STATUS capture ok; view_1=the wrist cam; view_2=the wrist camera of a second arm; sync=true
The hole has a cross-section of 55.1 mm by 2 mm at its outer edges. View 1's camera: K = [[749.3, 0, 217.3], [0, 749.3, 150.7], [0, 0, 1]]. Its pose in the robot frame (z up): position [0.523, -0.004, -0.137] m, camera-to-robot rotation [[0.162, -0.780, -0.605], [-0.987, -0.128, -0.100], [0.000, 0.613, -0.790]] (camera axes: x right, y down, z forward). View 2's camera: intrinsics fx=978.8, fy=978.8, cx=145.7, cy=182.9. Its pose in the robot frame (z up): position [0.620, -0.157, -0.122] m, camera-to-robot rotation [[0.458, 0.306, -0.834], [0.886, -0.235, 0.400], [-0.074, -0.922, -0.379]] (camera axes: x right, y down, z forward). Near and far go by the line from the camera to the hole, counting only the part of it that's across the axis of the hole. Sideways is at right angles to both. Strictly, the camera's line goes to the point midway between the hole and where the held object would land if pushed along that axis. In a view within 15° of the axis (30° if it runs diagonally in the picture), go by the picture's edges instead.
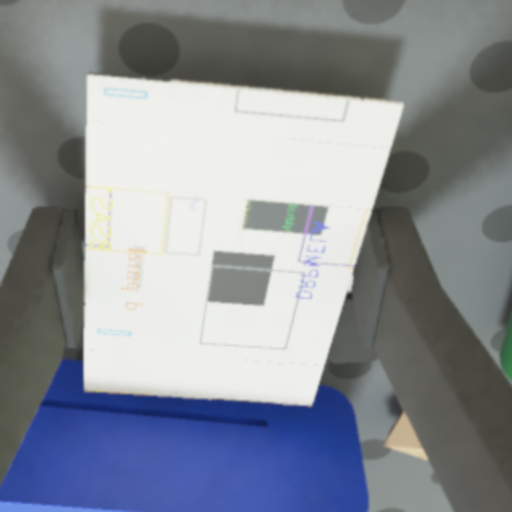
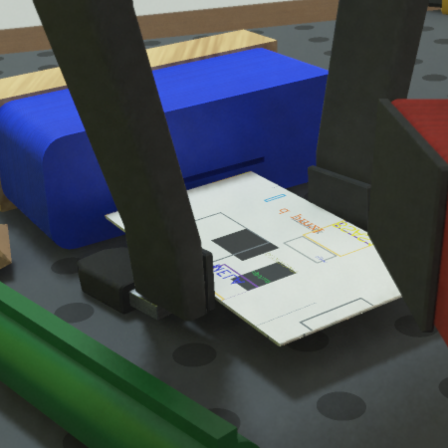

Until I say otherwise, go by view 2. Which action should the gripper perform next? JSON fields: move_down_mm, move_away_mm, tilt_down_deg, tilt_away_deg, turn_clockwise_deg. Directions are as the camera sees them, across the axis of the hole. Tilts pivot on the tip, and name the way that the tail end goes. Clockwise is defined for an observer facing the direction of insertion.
{"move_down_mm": -6.3, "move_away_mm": 6.9, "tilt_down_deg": 1, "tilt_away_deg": -3, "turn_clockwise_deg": 0}
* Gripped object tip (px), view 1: (198, 396)
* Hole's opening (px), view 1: (155, 413)
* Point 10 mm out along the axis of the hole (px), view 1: (160, 388)
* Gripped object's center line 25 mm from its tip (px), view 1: (210, 326)
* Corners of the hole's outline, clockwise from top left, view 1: (43, 399), (265, 419), (265, 427), (42, 406)
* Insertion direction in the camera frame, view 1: [-0.16, 0.78, 0.60]
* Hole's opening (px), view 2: (193, 178)
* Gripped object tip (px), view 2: (180, 193)
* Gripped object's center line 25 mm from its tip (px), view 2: (225, 221)
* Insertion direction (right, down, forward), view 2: [-0.46, -0.31, 0.83]
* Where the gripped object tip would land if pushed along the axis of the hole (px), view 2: (168, 185)
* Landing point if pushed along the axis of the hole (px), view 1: (193, 416)
